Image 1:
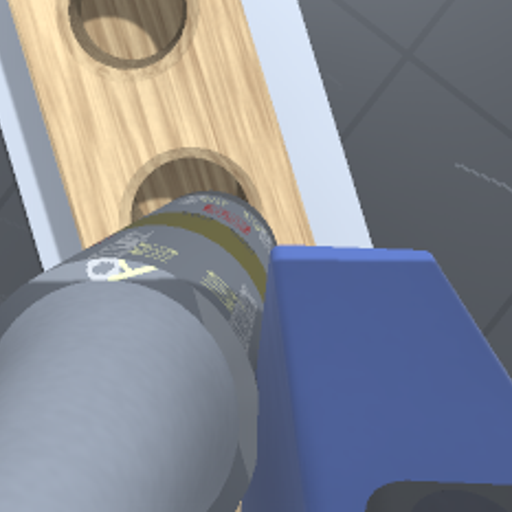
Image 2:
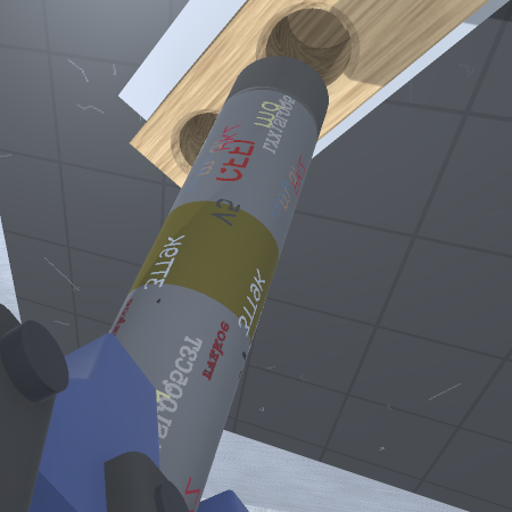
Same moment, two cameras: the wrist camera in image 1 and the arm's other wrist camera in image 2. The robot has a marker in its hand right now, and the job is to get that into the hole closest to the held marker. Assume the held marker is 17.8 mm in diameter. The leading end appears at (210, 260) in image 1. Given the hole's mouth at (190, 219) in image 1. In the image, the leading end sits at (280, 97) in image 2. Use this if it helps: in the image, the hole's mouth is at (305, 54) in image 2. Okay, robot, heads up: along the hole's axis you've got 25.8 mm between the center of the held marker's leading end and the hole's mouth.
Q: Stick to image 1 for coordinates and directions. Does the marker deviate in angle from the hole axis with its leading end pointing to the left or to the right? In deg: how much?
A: Right, 7.1°

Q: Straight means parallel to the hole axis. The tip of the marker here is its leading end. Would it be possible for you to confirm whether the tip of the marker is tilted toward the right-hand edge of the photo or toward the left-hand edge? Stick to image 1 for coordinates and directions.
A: It is tilted toward the right-hand edge.

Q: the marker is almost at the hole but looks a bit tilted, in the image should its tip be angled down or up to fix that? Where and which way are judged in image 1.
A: its tip should be angled up.

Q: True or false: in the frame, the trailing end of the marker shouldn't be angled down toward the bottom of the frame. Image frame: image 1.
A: False
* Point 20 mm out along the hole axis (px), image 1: (195, 249)
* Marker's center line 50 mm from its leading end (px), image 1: (164, 328)
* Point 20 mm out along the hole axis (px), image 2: (289, 92)
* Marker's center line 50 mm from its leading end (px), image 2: (196, 300)
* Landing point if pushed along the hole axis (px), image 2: (302, 48)
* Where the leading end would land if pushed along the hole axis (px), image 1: (201, 219)

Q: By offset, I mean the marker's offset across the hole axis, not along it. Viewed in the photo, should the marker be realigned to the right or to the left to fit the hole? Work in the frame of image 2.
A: Right
